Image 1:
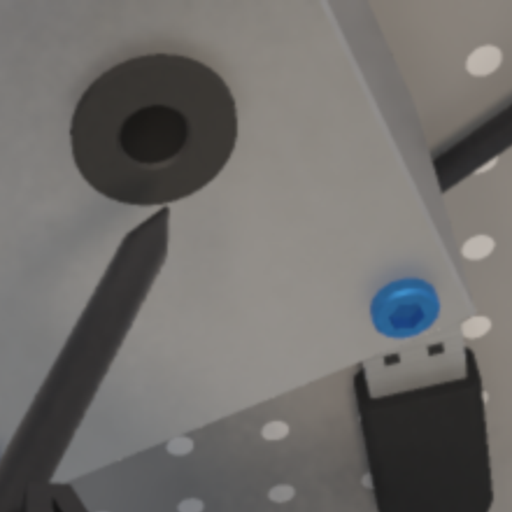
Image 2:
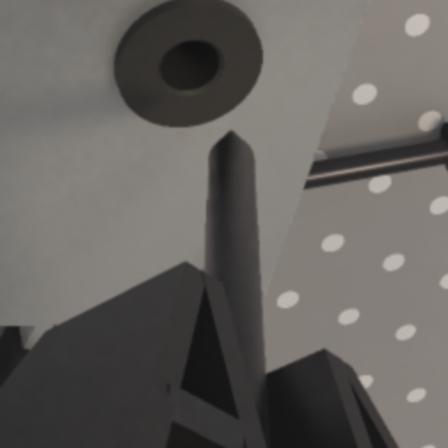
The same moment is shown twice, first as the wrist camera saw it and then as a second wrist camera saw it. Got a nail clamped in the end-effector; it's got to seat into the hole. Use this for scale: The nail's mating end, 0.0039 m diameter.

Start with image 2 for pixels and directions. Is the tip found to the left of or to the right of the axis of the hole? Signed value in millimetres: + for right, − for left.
1.1
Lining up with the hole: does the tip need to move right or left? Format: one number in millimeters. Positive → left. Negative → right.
1.1
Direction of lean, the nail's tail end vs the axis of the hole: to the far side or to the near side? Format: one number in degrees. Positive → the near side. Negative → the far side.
20
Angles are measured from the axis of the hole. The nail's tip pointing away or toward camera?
away
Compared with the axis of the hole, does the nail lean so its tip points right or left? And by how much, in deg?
right, 8°
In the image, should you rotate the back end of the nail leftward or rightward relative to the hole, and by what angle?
Rightward, 8°
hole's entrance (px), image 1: (153, 137)
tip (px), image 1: (166, 209)
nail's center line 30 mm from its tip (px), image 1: (38, 445)
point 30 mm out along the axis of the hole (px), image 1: (181, 374)
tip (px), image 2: (231, 133)
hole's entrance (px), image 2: (191, 68)
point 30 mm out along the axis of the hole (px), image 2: (280, 288)
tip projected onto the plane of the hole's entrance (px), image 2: (200, 59)
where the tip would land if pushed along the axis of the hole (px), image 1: (156, 125)
